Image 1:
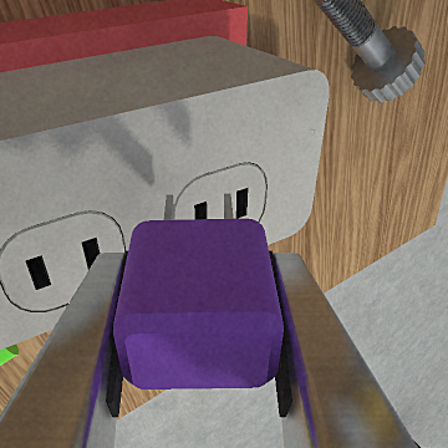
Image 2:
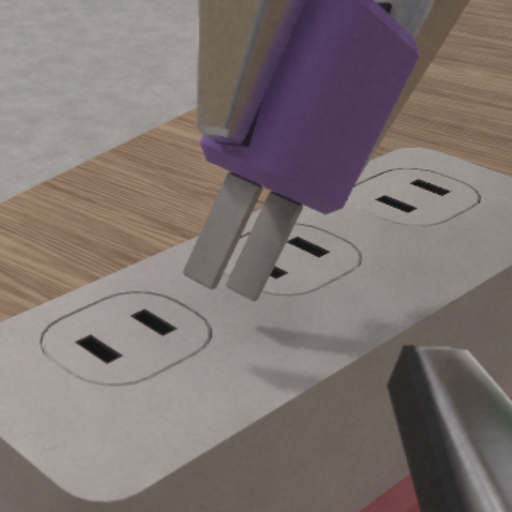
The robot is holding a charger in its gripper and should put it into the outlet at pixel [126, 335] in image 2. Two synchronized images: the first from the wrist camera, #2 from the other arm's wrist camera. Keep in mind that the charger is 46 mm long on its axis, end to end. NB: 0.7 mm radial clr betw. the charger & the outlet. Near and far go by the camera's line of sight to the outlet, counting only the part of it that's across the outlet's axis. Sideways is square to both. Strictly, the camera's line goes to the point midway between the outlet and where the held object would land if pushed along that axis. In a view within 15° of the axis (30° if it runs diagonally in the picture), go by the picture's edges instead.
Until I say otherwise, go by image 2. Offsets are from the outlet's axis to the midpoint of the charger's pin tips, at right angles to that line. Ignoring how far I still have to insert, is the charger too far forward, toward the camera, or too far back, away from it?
It's too far back.
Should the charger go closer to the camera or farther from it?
Closer
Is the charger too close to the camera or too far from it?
Too far
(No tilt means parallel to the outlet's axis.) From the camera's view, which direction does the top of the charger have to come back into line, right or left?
Left
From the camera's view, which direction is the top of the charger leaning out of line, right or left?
Right
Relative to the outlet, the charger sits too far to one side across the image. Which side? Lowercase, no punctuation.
right
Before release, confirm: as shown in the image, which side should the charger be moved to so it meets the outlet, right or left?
Left
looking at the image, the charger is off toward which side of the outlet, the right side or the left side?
the right side
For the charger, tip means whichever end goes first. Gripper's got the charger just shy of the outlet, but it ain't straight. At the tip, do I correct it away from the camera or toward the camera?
Away
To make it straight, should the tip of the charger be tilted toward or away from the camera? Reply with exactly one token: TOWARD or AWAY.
AWAY
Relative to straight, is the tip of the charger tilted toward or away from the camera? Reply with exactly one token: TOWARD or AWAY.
TOWARD
